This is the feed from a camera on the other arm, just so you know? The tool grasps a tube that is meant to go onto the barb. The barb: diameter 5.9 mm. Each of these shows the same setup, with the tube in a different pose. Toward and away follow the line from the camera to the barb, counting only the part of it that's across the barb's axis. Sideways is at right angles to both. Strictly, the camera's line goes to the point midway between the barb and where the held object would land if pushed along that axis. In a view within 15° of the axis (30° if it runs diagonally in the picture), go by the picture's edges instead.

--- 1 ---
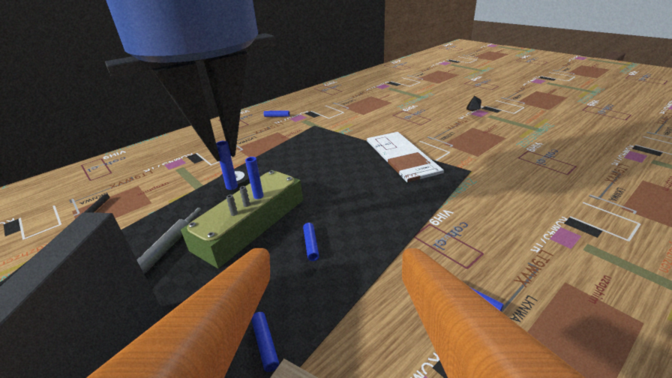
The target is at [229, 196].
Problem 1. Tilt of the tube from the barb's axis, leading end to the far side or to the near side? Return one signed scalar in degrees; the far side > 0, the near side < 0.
0
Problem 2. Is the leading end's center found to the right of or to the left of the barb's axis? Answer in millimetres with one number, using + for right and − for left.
3.4
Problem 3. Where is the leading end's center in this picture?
[232, 186]
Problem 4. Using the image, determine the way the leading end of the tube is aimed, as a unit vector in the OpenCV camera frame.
[0.04, 0.83, 0.56]

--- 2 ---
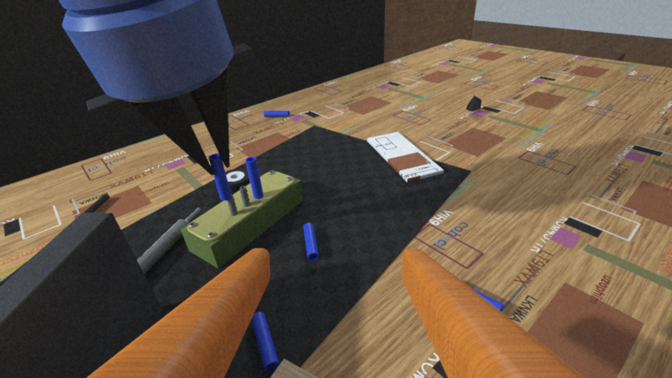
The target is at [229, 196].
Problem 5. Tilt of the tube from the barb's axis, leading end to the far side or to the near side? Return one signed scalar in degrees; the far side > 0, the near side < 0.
0
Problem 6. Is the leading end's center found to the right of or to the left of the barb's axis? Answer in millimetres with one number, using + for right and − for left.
-2.7
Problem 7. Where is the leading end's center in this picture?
[226, 197]
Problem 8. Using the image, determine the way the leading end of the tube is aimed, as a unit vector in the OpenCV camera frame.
[0.06, 0.83, 0.56]

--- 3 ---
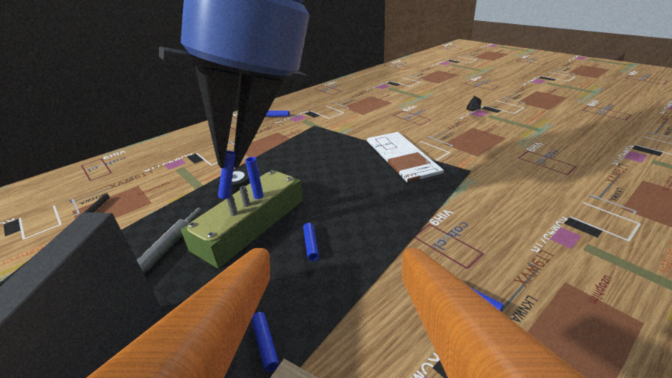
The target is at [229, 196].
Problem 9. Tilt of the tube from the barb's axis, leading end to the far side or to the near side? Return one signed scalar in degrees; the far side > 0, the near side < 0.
-4
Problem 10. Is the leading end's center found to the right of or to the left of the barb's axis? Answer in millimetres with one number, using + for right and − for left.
-4.1
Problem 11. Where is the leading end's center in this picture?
[223, 196]
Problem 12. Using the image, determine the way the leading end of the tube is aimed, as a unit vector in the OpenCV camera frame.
[-0.24, 0.89, 0.38]

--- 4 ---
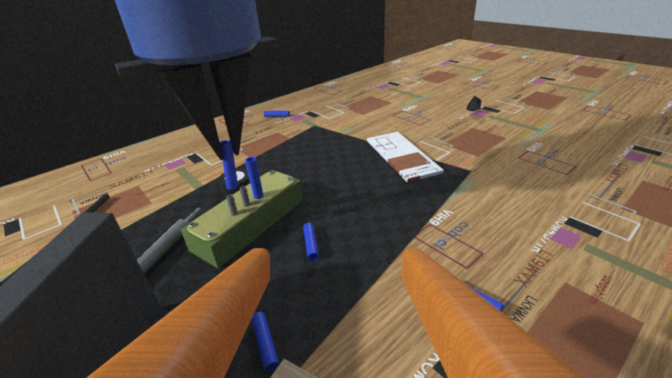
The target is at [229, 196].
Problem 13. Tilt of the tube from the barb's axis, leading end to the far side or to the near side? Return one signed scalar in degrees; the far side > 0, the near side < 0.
-8
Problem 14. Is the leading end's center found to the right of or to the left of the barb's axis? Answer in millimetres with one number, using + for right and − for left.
3.7
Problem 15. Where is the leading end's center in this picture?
[232, 187]
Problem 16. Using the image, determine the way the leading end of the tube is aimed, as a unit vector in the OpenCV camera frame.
[0.01, 0.91, 0.42]

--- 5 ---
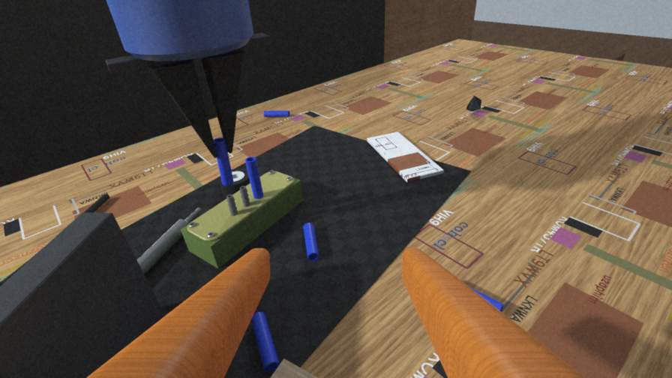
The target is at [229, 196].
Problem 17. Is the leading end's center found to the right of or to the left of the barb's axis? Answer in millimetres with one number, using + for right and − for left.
1.5
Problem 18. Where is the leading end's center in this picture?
[228, 182]
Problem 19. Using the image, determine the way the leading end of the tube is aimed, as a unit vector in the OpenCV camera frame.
[0.01, 0.83, 0.55]

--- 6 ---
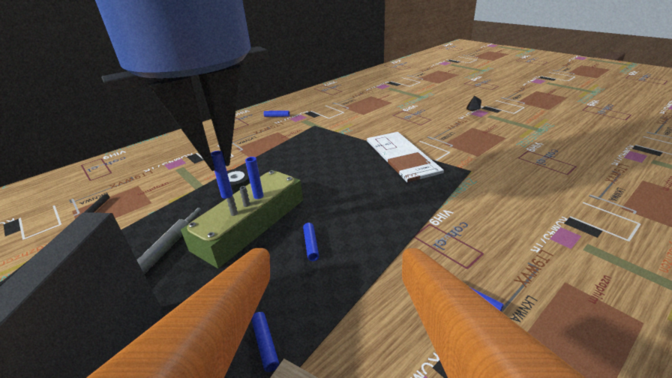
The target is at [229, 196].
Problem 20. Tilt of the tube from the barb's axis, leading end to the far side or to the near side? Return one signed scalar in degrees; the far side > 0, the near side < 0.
-2
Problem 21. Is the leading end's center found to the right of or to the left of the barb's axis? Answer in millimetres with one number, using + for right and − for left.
-1.5
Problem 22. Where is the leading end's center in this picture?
[227, 195]
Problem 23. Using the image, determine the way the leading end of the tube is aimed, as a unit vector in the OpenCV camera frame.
[0.06, 0.84, 0.54]

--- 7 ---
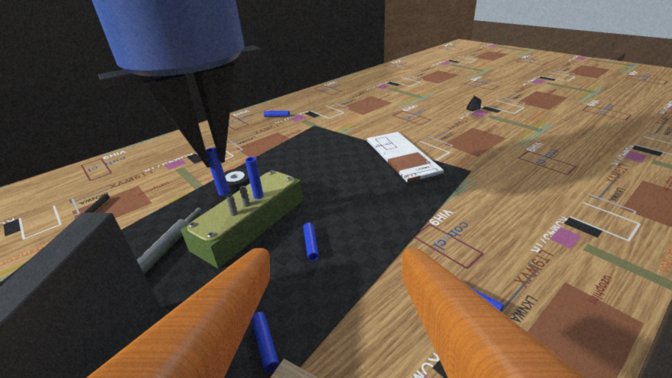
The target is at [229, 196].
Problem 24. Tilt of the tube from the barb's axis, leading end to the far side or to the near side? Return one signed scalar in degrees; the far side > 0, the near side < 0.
-7
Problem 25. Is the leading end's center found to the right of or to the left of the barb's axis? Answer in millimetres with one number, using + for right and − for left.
-3.0
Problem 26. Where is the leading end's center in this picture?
[224, 192]
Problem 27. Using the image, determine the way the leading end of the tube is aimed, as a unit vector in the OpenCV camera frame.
[0.13, 0.87, 0.47]

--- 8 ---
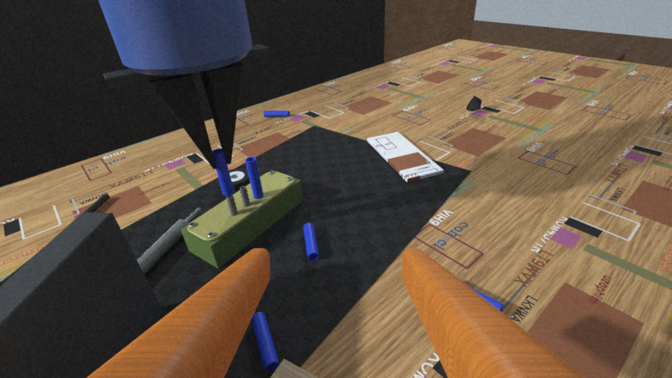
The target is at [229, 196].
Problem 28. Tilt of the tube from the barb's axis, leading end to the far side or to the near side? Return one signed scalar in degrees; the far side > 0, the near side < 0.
0
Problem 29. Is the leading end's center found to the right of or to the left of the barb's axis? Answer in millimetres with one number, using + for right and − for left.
0.0
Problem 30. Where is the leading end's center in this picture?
[228, 193]
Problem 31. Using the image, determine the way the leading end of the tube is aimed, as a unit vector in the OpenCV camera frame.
[0.06, 0.83, 0.56]
